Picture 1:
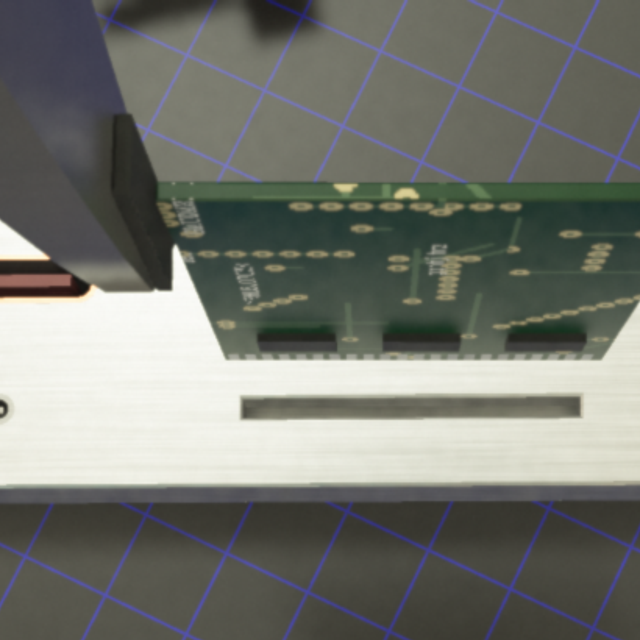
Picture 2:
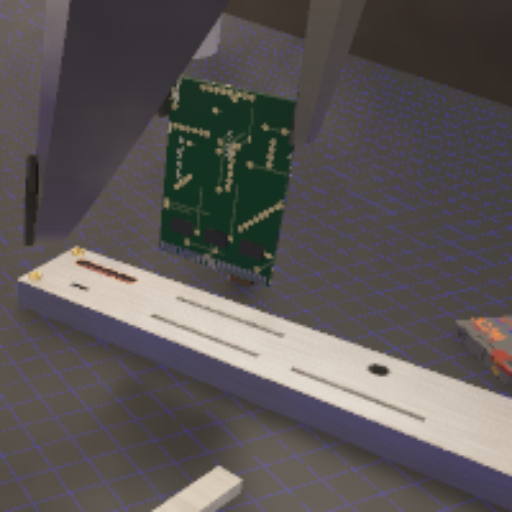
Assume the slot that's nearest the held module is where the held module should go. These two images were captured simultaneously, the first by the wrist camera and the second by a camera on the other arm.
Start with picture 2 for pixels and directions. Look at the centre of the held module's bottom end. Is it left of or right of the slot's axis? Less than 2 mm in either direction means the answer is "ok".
ok
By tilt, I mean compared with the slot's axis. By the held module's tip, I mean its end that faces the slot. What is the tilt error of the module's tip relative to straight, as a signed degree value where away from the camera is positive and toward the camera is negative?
+3°
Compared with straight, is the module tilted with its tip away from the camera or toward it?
It's tilted with its tip away from the camera.
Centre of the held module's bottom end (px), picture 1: (413, 354)
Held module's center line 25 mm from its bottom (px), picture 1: (418, 305)
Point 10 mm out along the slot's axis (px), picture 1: (411, 389)
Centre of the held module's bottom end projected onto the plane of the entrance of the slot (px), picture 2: (203, 334)
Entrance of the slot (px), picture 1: (411, 406)
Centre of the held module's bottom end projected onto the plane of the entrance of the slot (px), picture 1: (412, 408)
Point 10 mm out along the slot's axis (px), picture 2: (206, 311)
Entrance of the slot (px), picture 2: (203, 334)
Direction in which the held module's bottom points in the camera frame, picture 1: [0.00, 0.08, 1.00]
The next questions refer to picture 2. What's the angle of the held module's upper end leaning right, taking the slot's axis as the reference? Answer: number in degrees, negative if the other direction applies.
-1
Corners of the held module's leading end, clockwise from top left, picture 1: (228, 347), (598, 347), (598, 361), (228, 360)
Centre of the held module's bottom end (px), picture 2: (212, 267)
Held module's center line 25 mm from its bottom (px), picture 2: (220, 204)
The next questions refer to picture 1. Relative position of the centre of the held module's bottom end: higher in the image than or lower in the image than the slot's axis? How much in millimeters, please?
0.2 mm lower
